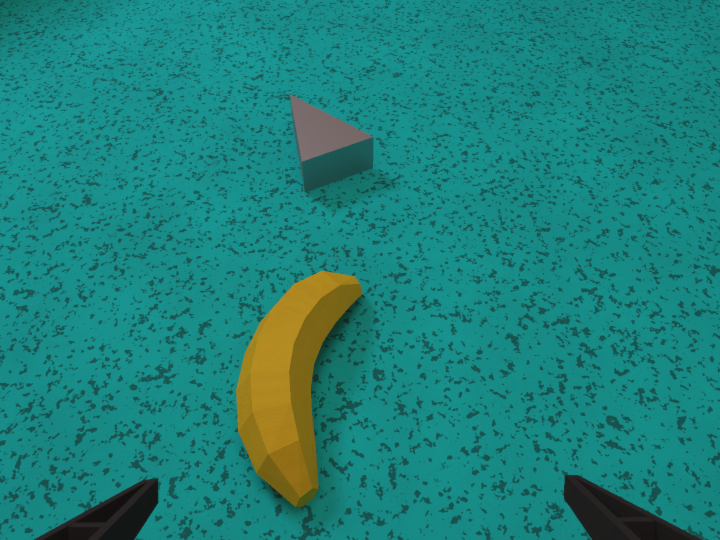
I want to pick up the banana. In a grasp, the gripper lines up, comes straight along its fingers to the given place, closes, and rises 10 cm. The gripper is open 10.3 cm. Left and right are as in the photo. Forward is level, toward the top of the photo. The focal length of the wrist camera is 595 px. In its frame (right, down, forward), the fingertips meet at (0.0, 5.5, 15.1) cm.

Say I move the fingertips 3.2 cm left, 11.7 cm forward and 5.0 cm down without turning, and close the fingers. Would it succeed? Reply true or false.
false

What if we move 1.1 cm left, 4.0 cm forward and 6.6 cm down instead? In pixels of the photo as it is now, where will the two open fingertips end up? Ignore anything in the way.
(198, 453) and (468, 451)

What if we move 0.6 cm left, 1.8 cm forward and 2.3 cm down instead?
(172, 462) and (512, 459)
